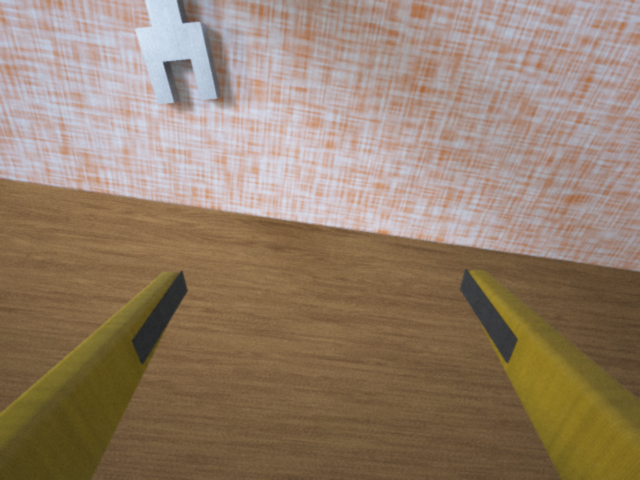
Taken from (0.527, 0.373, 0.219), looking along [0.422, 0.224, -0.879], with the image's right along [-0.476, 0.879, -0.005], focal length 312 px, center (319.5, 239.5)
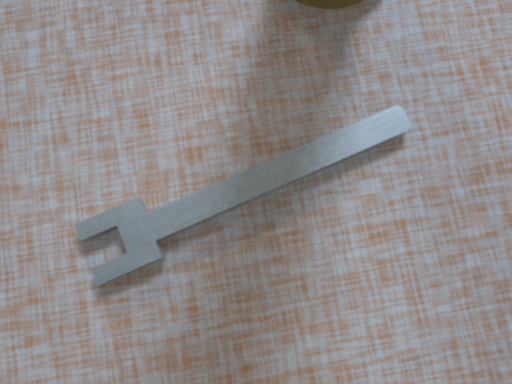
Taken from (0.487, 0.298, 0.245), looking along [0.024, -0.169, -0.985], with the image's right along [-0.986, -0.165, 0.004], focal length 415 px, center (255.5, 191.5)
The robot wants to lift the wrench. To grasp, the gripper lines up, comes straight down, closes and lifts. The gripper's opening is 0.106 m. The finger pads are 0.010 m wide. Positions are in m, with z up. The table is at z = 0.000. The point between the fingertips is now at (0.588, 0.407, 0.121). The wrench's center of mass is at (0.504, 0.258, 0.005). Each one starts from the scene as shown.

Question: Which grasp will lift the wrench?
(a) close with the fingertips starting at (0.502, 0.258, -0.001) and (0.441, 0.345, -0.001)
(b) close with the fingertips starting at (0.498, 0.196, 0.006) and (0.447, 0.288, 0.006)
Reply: (b)

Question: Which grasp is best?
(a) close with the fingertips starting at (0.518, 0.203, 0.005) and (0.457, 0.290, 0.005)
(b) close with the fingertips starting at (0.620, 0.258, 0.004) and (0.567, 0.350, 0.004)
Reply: (a)

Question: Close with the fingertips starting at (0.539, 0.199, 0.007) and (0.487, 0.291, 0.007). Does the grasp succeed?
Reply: Yes

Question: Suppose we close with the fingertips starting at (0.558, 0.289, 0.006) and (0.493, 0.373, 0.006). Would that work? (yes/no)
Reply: no

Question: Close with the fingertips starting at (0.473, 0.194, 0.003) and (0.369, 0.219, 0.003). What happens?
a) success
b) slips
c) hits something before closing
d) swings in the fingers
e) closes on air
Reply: d
